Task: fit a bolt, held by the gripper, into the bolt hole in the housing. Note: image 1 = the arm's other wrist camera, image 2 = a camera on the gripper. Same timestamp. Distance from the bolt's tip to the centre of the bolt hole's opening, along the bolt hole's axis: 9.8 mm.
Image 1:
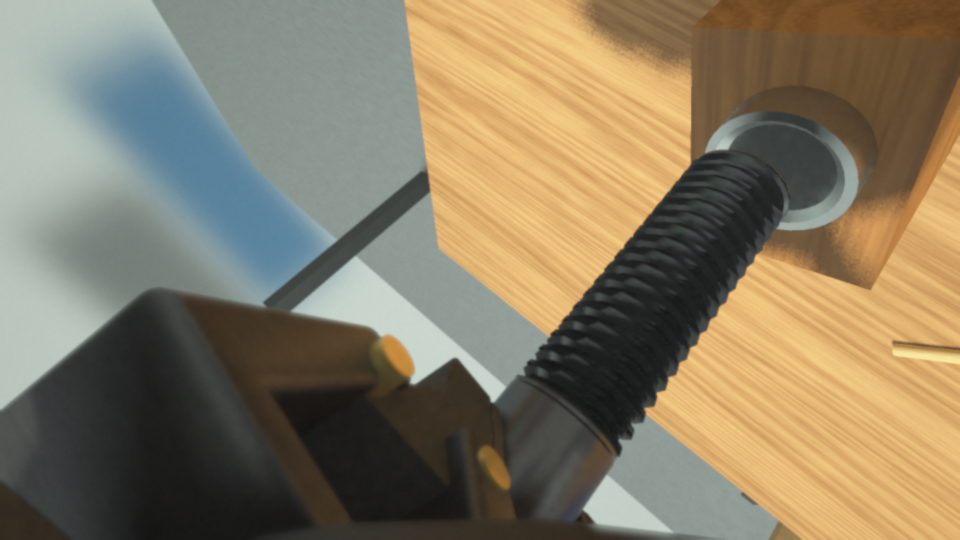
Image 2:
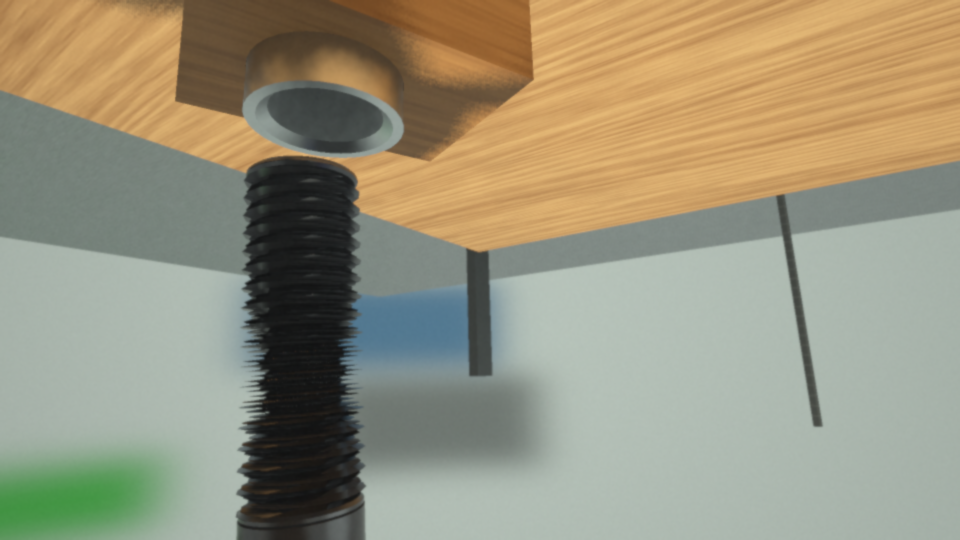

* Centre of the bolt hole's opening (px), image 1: (773, 174)
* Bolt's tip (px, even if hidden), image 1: (736, 189)
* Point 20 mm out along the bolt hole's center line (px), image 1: (724, 238)
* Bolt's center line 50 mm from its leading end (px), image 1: (586, 387)
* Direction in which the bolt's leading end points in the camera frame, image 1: [0.65, -0.69, 0.32]
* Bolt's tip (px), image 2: (303, 176)
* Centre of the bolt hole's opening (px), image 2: (326, 124)
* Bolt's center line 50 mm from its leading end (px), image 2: (303, 463)
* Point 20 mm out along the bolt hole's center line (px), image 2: (322, 228)
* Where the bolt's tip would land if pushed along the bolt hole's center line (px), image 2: (306, 127)
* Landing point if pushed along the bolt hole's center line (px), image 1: (760, 159)
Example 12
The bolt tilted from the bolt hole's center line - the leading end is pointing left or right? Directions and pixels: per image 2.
Left
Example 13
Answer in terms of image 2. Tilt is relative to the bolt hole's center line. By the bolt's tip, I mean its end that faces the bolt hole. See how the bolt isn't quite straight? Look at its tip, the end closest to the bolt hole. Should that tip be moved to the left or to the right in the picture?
Right
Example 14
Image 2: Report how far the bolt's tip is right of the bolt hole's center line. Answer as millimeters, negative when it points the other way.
-3.6
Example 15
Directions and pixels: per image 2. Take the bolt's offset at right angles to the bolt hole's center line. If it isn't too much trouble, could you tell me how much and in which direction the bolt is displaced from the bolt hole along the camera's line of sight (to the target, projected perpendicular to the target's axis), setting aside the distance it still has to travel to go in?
2.0 mm away from the camera
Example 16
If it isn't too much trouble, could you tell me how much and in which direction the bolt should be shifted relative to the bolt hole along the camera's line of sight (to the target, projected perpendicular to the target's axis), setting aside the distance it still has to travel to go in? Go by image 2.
2.0 mm toward the camera
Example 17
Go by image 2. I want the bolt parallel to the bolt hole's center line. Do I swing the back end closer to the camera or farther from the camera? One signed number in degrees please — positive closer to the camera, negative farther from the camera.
0
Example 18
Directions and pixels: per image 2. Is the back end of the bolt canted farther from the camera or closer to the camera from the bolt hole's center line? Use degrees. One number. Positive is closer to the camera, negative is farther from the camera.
0
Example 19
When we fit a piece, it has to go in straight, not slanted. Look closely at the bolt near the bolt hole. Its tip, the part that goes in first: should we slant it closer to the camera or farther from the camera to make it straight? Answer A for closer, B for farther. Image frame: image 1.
B
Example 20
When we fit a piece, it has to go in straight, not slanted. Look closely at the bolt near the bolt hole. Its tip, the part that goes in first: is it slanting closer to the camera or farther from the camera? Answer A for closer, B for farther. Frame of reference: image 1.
A
